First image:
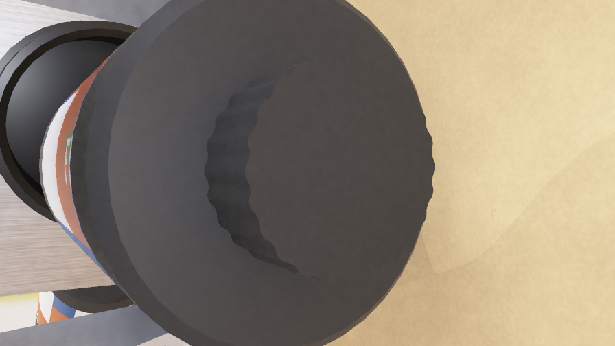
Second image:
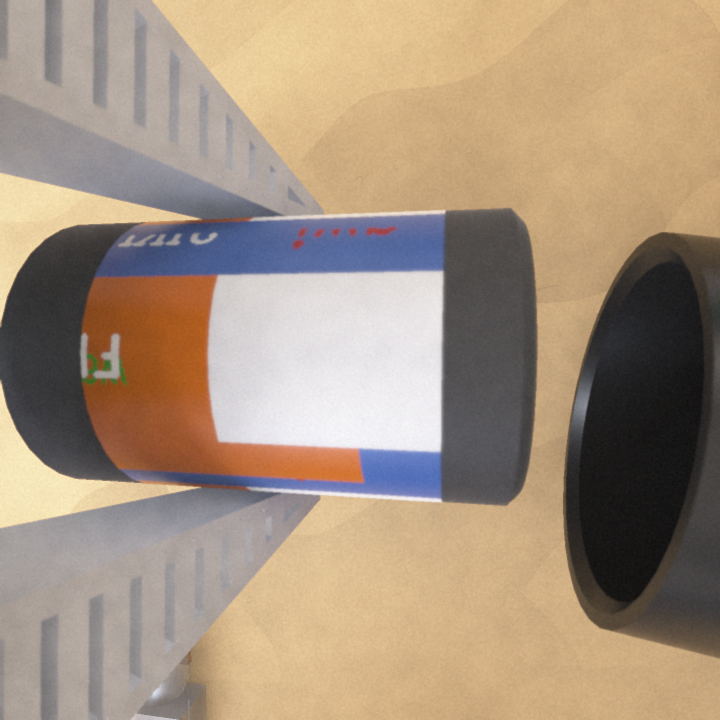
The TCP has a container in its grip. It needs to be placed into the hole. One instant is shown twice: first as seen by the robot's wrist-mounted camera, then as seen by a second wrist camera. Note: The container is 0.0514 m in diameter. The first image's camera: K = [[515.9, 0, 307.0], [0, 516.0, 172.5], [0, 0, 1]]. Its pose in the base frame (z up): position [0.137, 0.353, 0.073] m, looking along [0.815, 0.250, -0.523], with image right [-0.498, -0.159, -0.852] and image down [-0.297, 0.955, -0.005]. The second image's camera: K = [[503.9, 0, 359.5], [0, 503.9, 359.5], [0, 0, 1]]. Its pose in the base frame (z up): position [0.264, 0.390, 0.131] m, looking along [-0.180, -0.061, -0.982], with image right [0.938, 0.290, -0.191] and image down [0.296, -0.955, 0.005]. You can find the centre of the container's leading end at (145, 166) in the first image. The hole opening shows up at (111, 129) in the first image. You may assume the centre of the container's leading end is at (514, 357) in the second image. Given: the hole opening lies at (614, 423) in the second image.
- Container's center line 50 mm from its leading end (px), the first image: (210, 167)
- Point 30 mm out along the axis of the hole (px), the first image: (135, 141)
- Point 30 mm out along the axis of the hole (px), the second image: (428, 390)
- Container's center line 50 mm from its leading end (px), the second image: (249, 354)
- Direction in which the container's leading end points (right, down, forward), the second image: [0.98, 0.01, -0.18]
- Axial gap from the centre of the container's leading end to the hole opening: 16.3 mm
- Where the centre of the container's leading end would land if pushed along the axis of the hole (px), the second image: (611, 373)
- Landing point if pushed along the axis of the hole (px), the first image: (131, 157)
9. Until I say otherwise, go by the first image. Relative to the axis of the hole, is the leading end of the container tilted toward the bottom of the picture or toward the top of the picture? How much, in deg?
Down, 9°
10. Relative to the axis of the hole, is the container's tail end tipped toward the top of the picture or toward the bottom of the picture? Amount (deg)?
Up, 9°
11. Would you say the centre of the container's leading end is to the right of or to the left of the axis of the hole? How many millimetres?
Right, 5.2 mm
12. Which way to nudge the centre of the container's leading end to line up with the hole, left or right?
Left
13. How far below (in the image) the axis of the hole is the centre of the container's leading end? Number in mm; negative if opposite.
+8.7
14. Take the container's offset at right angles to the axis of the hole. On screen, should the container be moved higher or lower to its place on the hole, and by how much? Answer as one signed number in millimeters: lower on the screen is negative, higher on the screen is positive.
+8.7 mm
